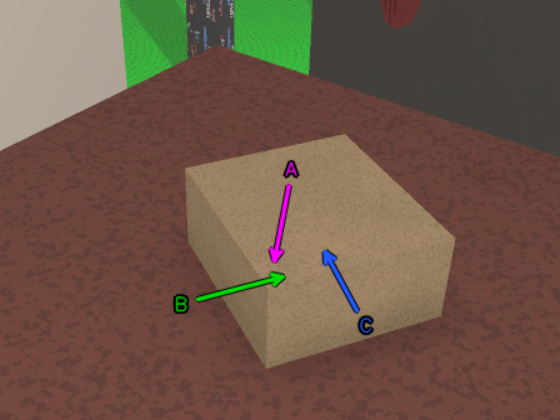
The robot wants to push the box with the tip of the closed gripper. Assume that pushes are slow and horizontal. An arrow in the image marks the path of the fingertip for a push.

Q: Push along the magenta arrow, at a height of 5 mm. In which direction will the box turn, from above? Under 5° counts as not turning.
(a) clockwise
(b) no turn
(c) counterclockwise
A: c
